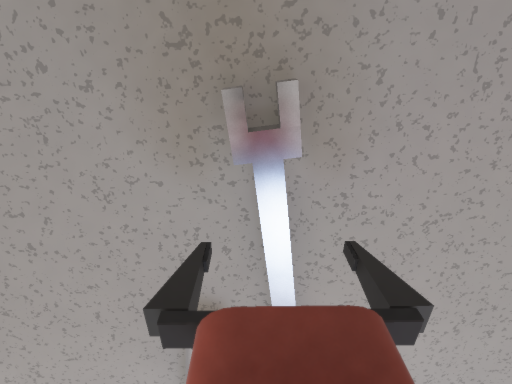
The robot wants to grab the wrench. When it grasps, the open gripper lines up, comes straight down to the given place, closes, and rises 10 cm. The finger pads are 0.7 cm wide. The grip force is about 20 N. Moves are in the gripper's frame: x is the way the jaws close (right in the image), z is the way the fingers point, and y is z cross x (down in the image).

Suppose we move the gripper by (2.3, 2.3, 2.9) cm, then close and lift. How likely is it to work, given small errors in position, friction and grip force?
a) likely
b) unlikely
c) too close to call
c

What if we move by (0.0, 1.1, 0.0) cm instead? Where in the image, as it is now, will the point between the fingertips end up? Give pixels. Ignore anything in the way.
(277, 261)

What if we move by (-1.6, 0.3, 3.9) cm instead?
(249, 214)

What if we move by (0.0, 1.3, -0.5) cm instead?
(277, 271)

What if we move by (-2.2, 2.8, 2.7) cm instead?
(240, 254)

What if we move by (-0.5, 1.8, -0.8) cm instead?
(268, 283)

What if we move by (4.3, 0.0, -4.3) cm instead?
(393, 311)

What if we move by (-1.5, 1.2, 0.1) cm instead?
(249, 263)
